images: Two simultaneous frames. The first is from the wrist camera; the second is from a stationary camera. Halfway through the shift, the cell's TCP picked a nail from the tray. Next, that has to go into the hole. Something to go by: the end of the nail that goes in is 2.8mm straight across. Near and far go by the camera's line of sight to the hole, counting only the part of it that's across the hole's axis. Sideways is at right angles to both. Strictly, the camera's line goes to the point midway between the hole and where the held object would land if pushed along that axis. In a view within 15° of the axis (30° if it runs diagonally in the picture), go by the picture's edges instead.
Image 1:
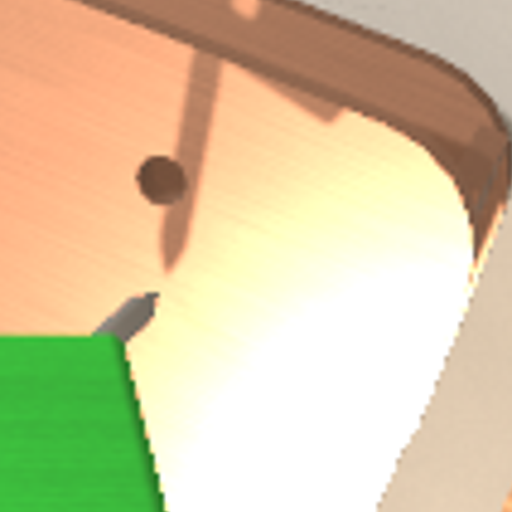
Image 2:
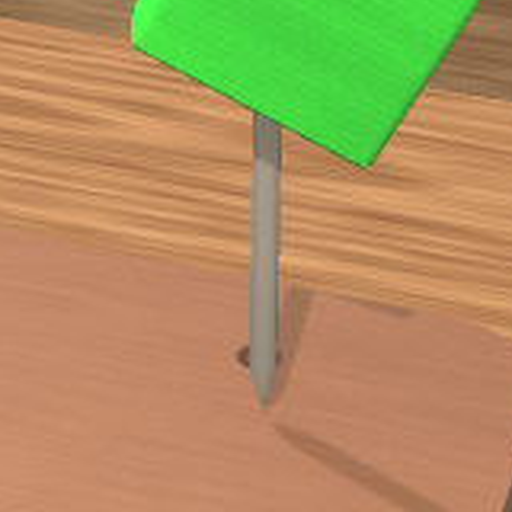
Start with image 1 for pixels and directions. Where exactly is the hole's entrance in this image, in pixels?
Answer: (161, 181)

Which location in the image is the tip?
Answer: (156, 293)

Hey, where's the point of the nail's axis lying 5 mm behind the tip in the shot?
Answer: (136, 313)

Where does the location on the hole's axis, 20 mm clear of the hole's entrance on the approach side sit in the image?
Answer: (68, 270)

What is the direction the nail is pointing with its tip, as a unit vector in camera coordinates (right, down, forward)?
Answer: [0.48, -0.28, 0.83]

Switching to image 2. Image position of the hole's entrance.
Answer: (260, 356)

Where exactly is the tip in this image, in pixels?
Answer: (262, 403)

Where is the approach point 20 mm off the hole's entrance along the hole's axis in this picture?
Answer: (262, 190)

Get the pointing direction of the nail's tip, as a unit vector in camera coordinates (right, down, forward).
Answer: [0.02, 0.94, 0.33]

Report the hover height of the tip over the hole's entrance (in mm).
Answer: 1.7 mm

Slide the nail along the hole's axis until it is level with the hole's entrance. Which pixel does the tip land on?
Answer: (262, 417)

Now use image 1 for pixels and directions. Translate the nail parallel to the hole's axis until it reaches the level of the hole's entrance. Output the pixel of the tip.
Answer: (163, 286)

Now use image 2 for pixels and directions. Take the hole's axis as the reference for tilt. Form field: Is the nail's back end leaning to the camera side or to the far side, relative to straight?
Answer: The back end leans 4° to the far side.

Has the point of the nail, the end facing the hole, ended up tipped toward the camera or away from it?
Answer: Toward the camera

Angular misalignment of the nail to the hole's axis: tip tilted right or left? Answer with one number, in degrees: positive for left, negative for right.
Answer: 0

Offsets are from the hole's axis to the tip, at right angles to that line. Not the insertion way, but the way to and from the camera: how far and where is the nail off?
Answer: 10.1 mm too close to the camera

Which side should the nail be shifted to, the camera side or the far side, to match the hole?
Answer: The far side, 10.1 mm.

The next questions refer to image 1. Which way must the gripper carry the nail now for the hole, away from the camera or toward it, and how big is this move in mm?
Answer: Toward the camera, 7.6 mm.

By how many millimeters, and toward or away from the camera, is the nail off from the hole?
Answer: 7.6 mm away from the camera.
